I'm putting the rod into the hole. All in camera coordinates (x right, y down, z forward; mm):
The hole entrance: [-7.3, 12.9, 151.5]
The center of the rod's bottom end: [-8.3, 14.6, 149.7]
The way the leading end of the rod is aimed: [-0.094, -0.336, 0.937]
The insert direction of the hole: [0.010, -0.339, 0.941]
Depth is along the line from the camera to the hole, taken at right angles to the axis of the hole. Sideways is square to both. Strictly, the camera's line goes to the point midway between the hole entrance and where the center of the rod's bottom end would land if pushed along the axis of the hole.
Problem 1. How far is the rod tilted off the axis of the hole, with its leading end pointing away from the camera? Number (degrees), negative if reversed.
1
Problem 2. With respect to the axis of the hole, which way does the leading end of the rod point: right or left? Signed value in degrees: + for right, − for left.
-6
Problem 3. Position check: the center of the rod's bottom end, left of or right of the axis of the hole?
left
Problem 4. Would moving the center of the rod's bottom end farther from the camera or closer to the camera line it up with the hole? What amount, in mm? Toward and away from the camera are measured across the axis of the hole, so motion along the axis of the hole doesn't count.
1.1 mm closer
